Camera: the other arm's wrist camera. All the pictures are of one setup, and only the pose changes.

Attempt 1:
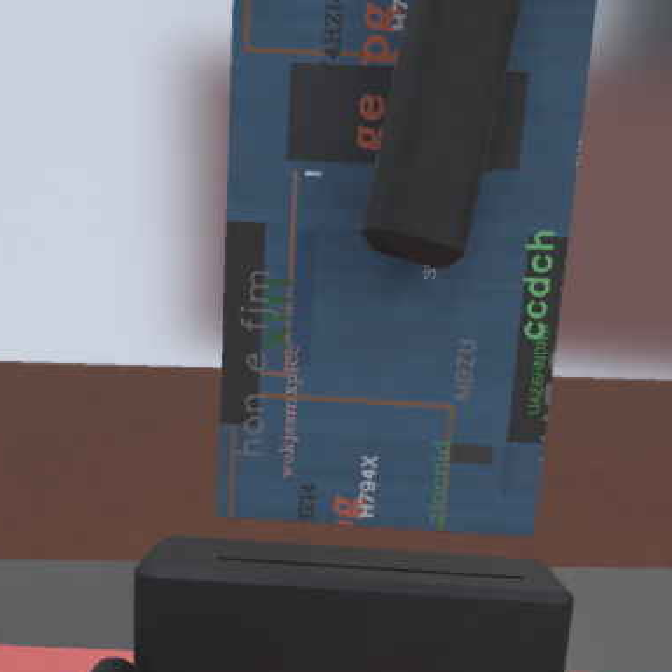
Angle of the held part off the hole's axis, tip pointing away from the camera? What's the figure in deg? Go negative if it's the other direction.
0

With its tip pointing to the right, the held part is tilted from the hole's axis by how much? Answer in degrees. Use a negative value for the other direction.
0
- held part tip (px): (373, 526)
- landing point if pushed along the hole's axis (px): (369, 574)

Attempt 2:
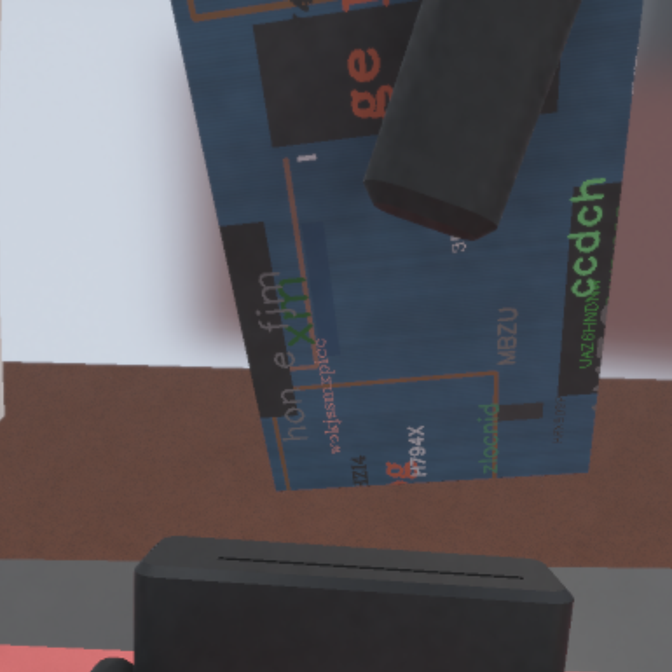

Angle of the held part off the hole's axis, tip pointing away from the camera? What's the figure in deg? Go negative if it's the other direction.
29

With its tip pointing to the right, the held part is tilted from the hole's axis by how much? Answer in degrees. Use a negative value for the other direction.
7
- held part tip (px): (427, 481)
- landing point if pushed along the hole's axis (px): (419, 570)

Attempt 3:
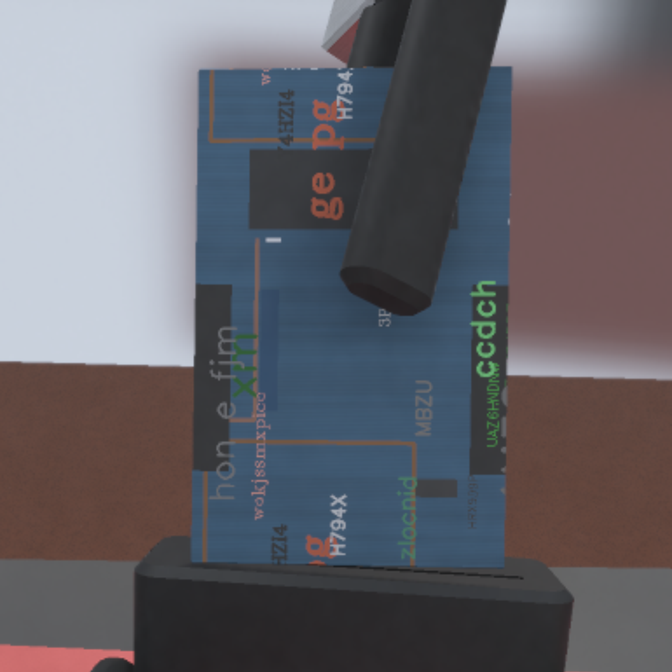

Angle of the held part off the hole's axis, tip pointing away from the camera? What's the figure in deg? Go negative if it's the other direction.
-12

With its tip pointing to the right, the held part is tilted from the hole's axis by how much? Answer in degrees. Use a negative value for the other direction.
3
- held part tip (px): (346, 565)
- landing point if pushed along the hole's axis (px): (345, 573)

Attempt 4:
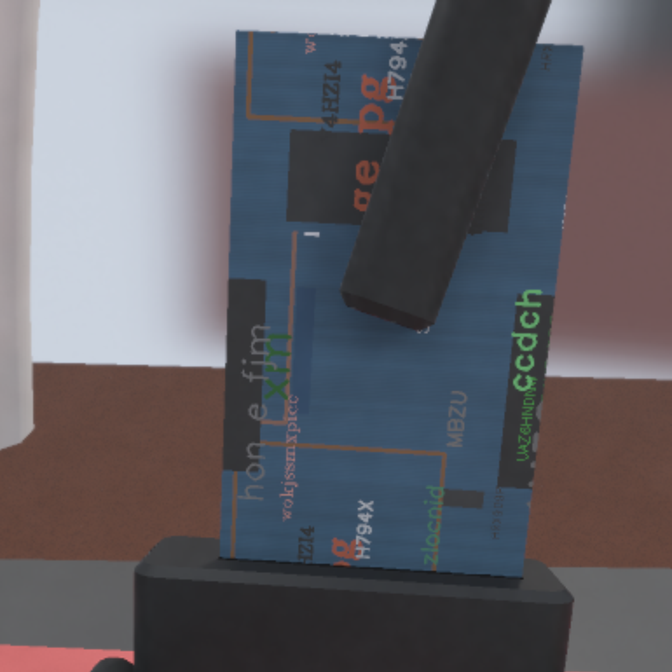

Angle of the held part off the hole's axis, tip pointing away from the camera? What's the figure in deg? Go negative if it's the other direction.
0

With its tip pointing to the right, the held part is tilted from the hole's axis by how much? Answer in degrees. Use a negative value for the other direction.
0
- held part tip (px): (369, 567)
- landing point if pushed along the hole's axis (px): (369, 567)

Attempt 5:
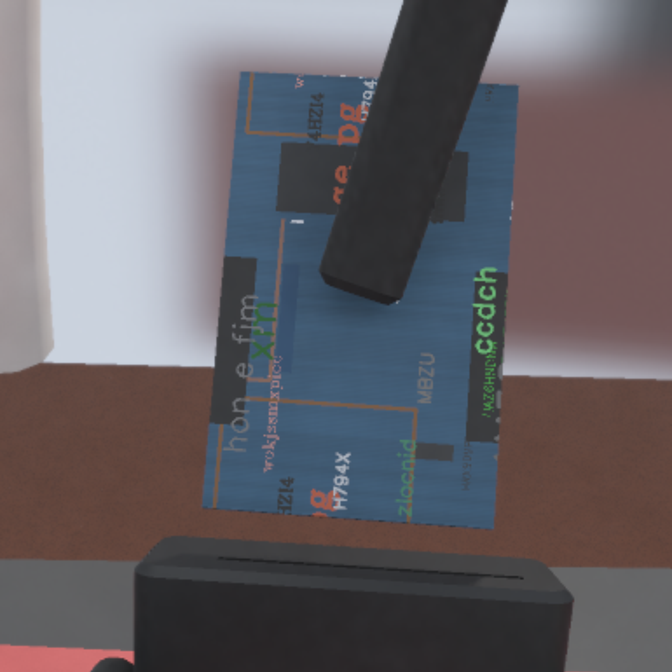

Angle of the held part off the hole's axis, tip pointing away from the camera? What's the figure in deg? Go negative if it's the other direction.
-17

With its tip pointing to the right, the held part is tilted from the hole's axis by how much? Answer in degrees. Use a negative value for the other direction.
0
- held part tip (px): (346, 518)
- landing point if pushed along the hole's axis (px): (343, 556)
